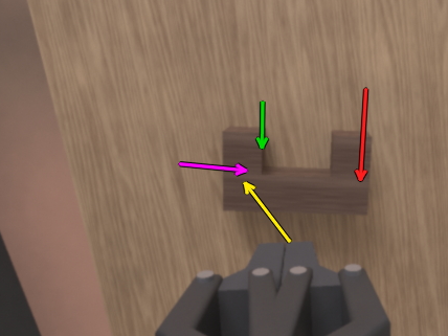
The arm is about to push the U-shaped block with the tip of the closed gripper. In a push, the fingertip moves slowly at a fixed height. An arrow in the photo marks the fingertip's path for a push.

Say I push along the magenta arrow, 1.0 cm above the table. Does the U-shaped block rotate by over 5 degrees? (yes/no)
no
